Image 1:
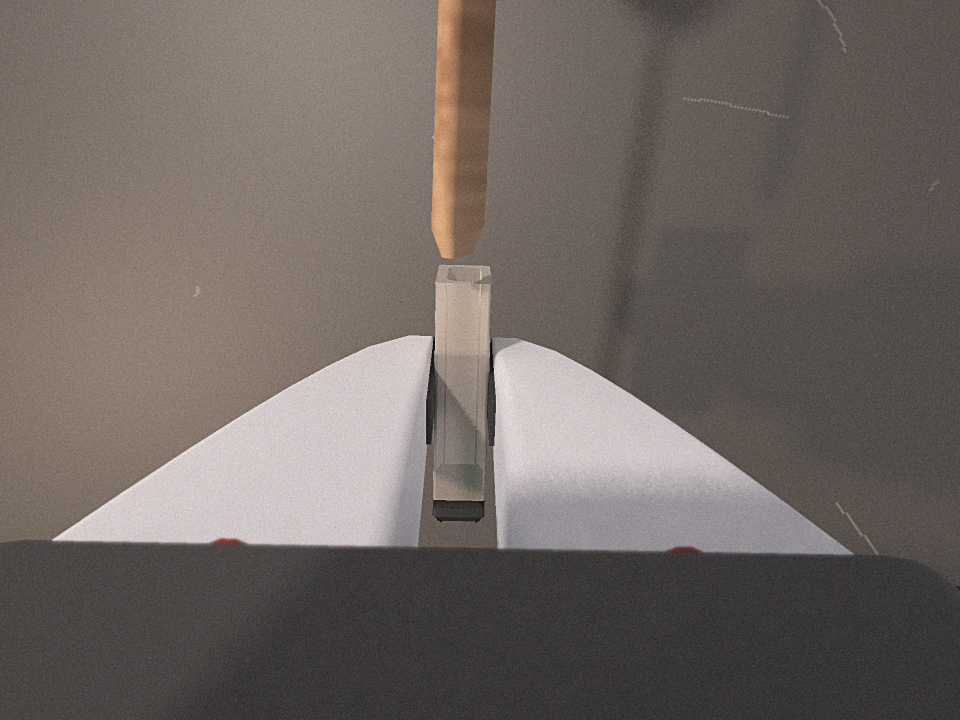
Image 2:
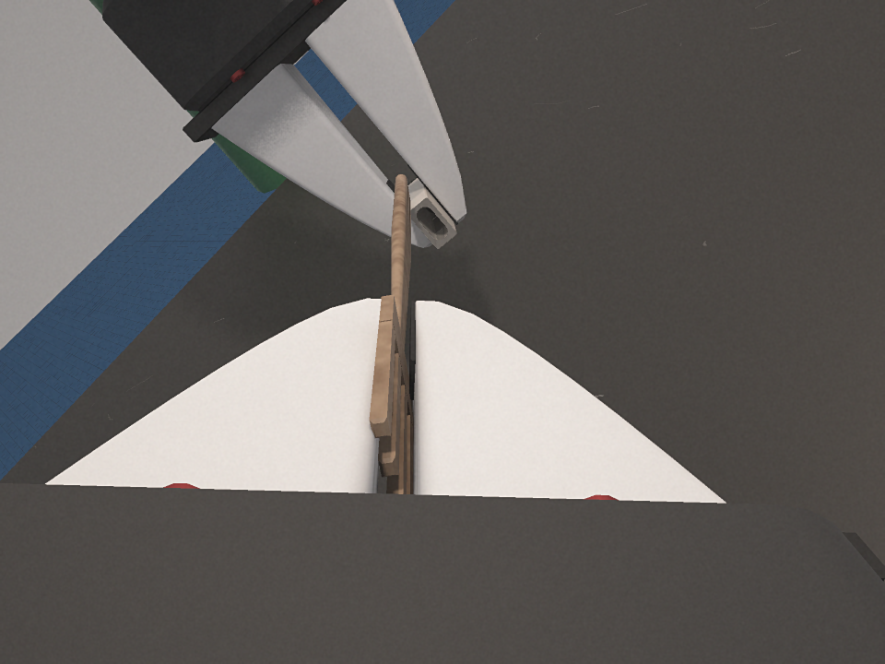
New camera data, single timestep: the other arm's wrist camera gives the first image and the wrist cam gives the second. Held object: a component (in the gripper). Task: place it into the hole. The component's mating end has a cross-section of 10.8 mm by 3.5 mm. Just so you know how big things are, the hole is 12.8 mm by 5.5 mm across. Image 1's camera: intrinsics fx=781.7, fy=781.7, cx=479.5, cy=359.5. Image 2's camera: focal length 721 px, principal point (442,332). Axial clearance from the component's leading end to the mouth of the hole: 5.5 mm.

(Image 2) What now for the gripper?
Turn the component 31 degrees counterclockwise, as seen from its tail end. Shift the component 9.2 mm right and 12.8 mm toward the bottom of the picture. Then push it straight in.

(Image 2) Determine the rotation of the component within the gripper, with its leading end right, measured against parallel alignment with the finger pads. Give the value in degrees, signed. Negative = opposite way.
0

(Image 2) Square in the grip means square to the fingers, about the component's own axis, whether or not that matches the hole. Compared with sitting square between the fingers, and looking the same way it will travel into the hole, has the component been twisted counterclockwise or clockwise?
counterclockwise

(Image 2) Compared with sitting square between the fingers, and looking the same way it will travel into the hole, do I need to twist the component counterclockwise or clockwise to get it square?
clockwise
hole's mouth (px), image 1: (464,273)
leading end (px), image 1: (457,254)
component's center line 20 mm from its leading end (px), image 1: (463,103)
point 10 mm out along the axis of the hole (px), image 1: (465,210)
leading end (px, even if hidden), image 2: (403,188)
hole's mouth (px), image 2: (432,223)
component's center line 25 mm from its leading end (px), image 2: (402,209)
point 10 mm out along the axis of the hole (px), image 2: (434,232)
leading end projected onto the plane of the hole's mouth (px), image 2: (403,184)
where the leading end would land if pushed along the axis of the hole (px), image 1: (456,293)
